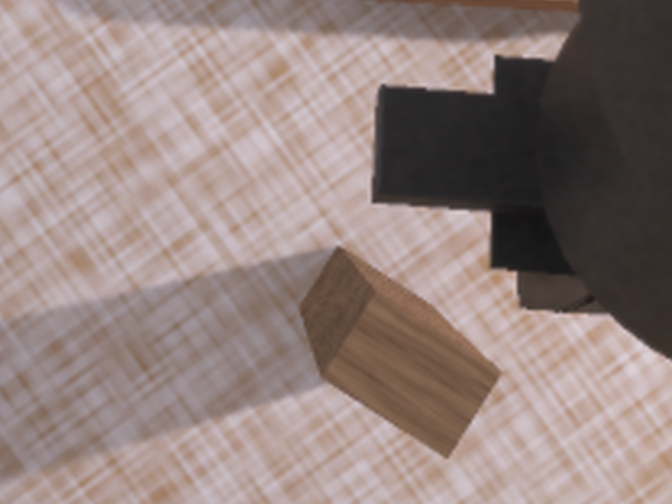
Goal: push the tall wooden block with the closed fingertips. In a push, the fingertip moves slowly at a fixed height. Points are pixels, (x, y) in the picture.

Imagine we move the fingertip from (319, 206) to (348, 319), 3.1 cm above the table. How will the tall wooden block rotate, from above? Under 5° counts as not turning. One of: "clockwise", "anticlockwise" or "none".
anticlockwise
